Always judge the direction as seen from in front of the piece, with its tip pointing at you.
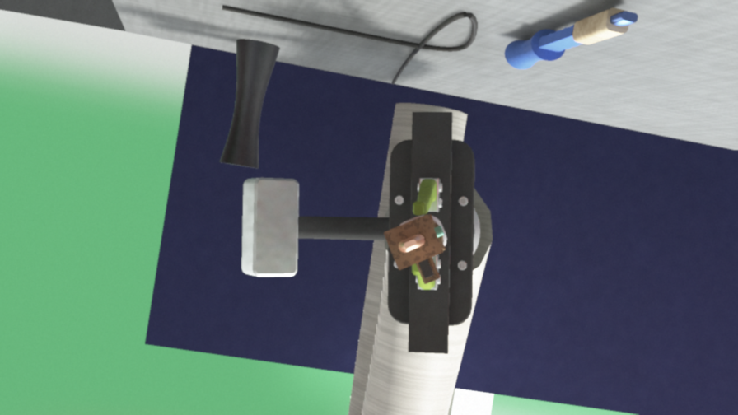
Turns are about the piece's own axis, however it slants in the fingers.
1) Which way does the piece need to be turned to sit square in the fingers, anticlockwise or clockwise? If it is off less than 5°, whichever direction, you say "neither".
Clockwise
